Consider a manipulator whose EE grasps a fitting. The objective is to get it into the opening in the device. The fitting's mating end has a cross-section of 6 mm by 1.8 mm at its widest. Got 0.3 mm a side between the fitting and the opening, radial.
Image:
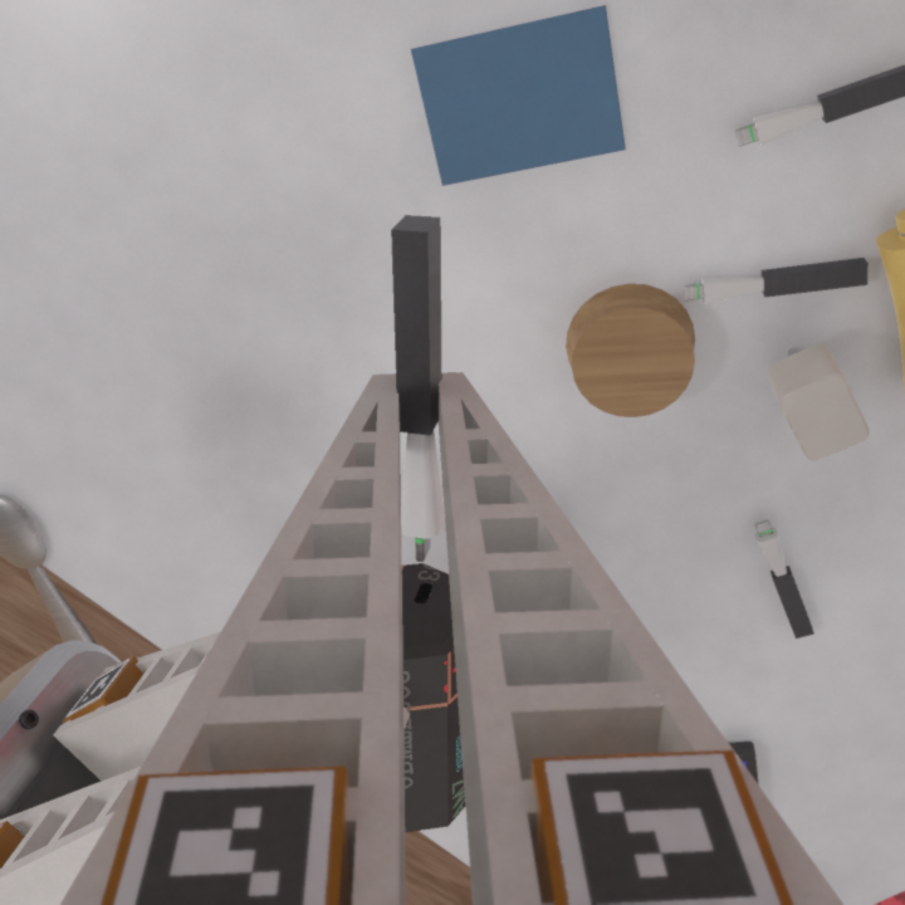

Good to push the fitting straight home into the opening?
Yes. It's lined up and straight, so push it straight in.

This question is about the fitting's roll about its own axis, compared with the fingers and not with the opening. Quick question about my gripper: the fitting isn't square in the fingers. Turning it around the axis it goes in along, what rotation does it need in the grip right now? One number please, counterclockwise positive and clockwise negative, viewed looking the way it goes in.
15.9°

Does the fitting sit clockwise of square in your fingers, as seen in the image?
Yes

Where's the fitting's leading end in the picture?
[423, 553]

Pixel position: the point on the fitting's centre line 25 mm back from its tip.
[420, 435]

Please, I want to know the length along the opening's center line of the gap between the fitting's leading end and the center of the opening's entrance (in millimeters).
9.3

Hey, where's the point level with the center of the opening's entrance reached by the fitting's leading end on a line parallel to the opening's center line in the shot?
[423, 593]

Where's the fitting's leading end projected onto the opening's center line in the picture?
[422, 552]

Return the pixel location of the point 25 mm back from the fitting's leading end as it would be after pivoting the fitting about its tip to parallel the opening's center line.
[420, 435]
